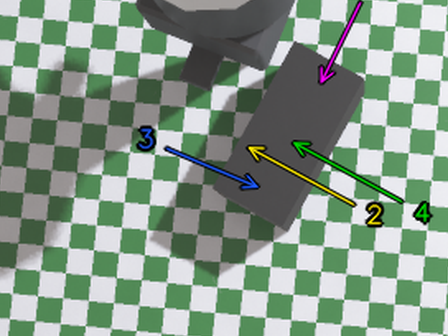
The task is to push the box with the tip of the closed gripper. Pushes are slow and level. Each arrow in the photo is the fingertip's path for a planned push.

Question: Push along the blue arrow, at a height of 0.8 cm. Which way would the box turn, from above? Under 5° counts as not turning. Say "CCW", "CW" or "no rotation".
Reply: CCW
